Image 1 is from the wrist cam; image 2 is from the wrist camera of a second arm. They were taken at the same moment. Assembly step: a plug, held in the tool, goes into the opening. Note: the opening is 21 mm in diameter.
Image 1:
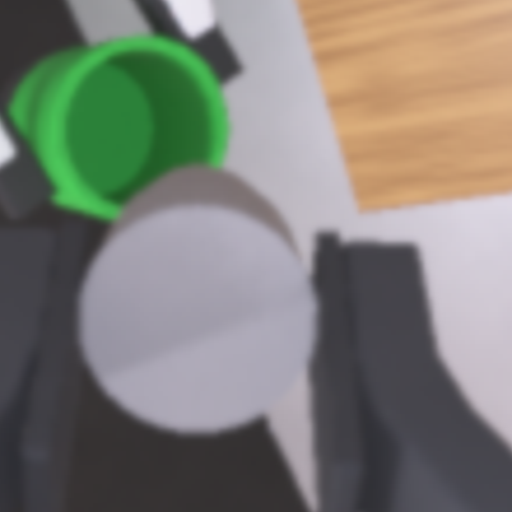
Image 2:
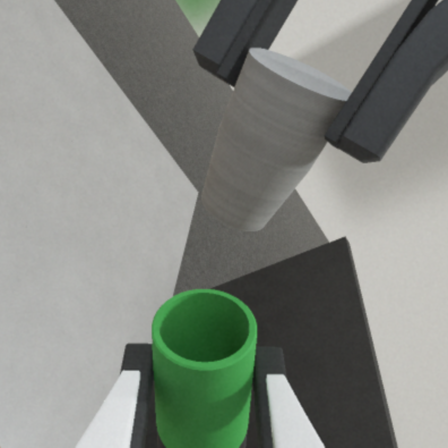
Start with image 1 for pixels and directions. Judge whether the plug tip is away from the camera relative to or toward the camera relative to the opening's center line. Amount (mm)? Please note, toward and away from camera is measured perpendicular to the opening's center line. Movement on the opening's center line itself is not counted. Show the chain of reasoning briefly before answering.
Image 1: tip at [200, 232], opening at [142, 130]
Image 2: tip at [233, 208], opening at [204, 324]
Let g be the gap along the axis, d the offset away from image 1's camera, and s the offset downward in image 1
s ≈ 11.2 mm
In image 1 it looks 7.0 mm out along the axis: 0.26 g + 0.96 d - 0.12 s = 7.0
In image 2 it looks 24.8 mm out along the axis: 0.69 g + 0.47 d + 0.55 s = 24.8
Solving: g = 25.9 mm, d = 1.7 mm
=> 1.7 mm away
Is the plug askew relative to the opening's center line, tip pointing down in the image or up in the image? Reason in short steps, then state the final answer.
Tip at [200, 232]
30 mm back along its center line: [197, 312]
If it were straight, that would be at [297, 257]
The difference has a component of 68.5 px down in the image
At about 10.63 px/mm, that's 68.5 / 10.63 = 6.4 mm
Its back end leans asin(6.4 / 30) = 12° that way, so its tip points up in the image
=> Up
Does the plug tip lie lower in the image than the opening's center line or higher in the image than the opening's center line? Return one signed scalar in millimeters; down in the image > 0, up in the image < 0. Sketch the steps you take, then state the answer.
Tip at [200, 232], opening at [142, 130]
Gap along the axis ≈ 25.7 mm
Pushed straight in, it lands at [142, 217]
Its miss has a component of 85.8 px down in the image
Scale that way ≈ 7.63 px/mm
Offset = 85.8 / 7.63 = 11.2 mm
=> 11.2
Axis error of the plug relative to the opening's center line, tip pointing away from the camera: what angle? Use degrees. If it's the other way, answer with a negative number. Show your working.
Tip at [200, 232]
30 mm back along its center line: [197, 312]
If it were straight, that would be at [297, 257]
The difference has a component of 83.1 px toward the camera
At about 10.0 px/mm, that's 83.1 / 10.0 = 8.3 mm
Its back end leans asin(8.3 / 30) = 16° that way, so its tip points away from the camera
=> 16
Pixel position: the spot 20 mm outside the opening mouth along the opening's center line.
[187, 131]
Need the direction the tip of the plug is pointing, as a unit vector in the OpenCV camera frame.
[0.07, -0.35, 0.93]
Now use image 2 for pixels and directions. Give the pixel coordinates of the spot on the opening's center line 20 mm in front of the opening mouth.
[205, 254]
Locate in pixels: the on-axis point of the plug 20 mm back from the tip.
[272, 131]
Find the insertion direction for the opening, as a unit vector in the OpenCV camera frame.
[-0.01, 0.88, 0.47]
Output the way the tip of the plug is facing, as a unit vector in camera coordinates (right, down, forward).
[-0.36, 0.81, 0.45]
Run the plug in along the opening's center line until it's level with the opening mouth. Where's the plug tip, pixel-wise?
[228, 295]
